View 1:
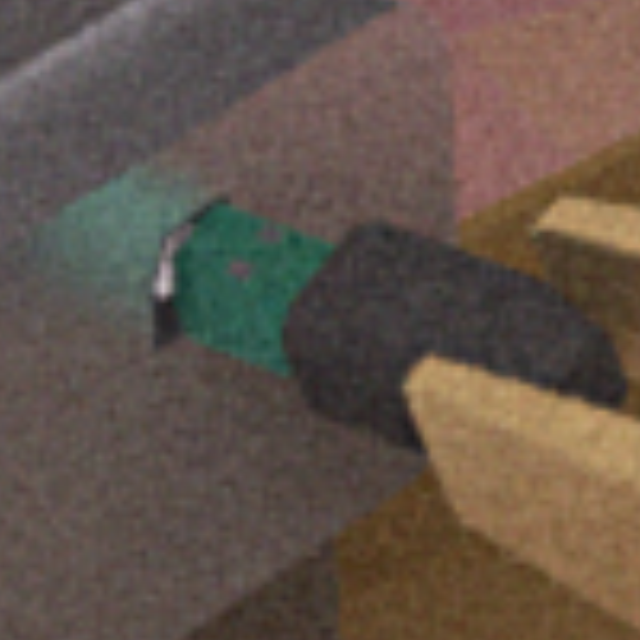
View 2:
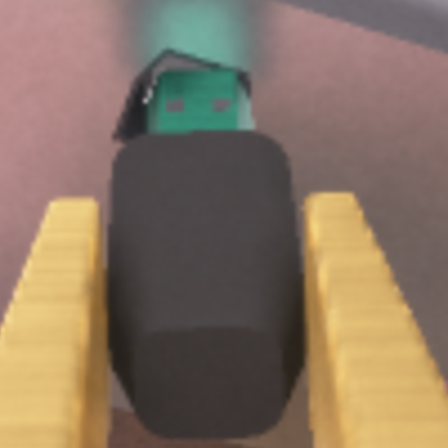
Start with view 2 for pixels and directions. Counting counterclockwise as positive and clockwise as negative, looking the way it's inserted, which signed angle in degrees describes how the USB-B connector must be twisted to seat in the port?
-21°
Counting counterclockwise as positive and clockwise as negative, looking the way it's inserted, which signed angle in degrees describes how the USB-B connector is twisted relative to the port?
21°
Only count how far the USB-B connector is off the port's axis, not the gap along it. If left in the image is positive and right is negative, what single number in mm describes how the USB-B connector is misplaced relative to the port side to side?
-0.7 mm
